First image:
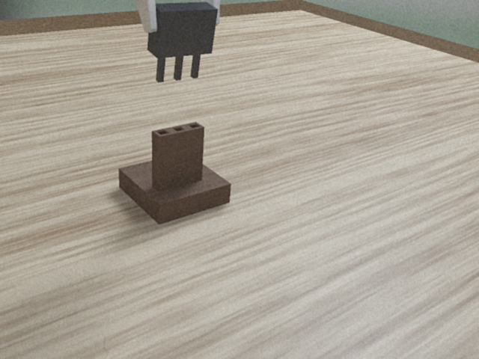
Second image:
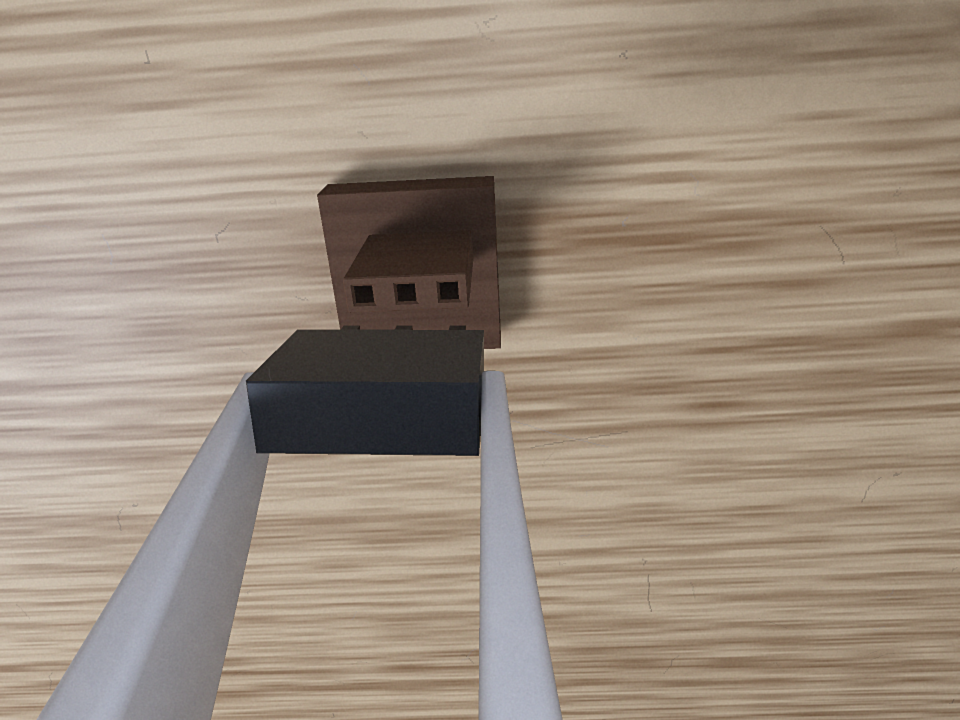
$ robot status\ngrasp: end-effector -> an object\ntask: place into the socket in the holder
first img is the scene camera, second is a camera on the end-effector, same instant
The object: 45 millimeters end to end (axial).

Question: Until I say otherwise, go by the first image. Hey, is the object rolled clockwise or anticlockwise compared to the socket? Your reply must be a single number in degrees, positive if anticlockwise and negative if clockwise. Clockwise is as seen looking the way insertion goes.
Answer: -2
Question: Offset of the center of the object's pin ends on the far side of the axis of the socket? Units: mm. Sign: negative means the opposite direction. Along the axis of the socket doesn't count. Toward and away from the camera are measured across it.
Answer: -6.4
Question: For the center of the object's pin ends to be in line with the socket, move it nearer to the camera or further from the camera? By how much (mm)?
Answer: further, 6.4 mm
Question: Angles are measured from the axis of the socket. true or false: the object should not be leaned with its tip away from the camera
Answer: true
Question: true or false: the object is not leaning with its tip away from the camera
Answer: false
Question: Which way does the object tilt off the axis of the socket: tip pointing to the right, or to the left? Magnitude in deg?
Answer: left, 4°
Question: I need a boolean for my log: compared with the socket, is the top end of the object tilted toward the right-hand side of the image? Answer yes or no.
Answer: yes
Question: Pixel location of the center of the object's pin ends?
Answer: (177, 79)
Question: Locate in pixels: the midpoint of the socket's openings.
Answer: (178, 128)
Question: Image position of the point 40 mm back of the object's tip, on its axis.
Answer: (183, 15)
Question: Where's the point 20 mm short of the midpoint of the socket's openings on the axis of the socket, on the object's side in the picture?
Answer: (179, 99)
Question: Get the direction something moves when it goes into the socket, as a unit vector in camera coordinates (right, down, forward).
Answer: [-0.07, 0.88, 0.47]
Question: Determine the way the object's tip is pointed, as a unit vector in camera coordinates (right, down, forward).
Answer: [-0.16, 0.82, 0.55]
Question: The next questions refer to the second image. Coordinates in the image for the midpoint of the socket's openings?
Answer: (406, 293)
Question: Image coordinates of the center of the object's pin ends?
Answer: (405, 333)
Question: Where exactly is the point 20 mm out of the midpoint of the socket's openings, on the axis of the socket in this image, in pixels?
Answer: (396, 323)
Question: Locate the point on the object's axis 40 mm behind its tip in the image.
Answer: (370, 406)
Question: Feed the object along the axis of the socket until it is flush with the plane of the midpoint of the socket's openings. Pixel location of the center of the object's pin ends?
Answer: (421, 277)
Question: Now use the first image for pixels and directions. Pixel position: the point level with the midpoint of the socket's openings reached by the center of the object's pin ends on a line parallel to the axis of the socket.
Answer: (176, 132)
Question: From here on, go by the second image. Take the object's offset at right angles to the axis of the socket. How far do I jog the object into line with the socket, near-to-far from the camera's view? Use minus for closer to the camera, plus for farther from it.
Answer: +6.0 mm
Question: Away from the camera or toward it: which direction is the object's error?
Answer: Toward the camera.
